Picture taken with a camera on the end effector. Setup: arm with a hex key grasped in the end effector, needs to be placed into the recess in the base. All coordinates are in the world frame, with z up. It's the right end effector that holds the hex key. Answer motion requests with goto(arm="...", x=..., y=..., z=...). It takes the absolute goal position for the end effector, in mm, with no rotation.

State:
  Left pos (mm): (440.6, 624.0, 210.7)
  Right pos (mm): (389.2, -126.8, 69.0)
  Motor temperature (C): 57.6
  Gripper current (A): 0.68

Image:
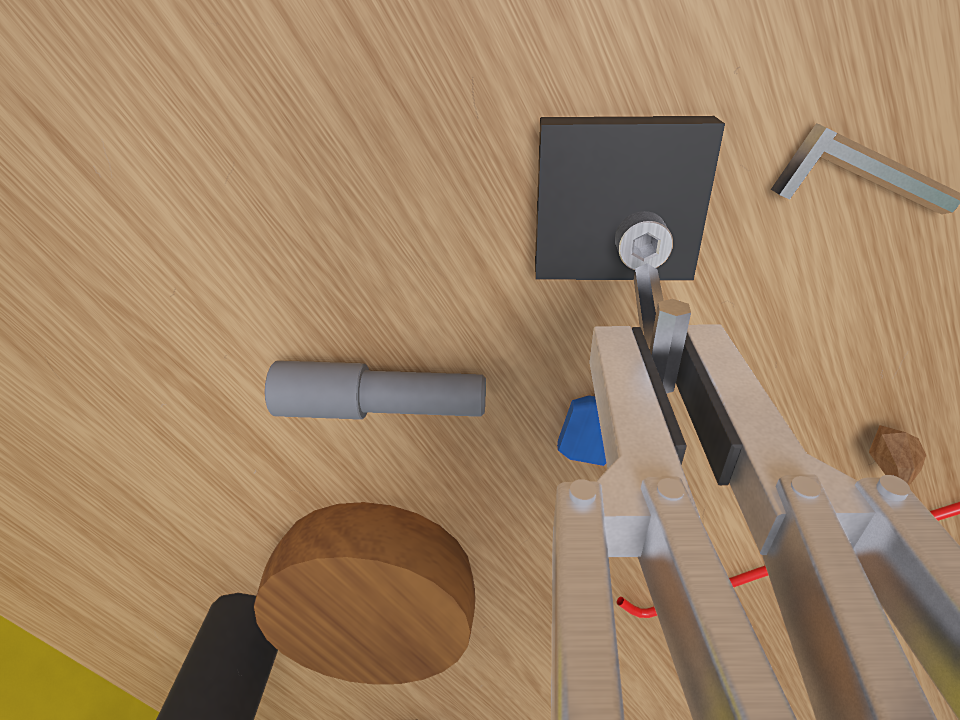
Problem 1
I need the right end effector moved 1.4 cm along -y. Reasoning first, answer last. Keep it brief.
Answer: Now at (389.2, -126.8, 69.0)
Move by (0.0, -14.0, 0.0)
x: 389.2 + 0.0 = 389.2
y: -126.8 - 14.0 = -140.8
z: 69.0 + 0.0 = 69.0
Final answer: goto(arm="right", x=389.2, y=-140.8, z=69.0)
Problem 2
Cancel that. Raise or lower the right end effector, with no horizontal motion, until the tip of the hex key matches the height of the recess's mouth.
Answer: goto(arm="right", x=389.2, y=-126.8, z=62.0)
